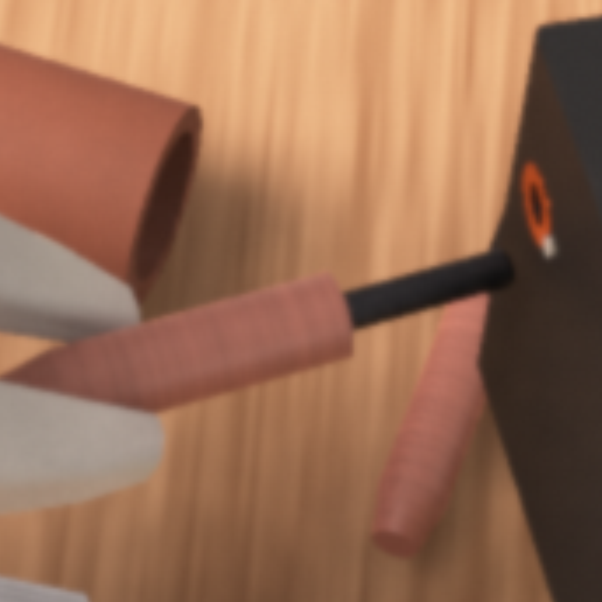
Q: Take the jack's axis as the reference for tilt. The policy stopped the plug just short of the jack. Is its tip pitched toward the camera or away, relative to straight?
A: Its tip is pitched away from the camera.
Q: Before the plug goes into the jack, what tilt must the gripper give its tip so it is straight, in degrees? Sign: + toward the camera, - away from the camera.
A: +3.7°
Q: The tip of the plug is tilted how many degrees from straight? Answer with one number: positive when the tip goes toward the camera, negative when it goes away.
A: -3.7°
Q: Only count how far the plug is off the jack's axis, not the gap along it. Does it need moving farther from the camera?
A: No.
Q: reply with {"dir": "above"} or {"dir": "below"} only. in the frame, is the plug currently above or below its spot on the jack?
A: {"dir": "below"}
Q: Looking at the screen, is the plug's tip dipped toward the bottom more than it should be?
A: No
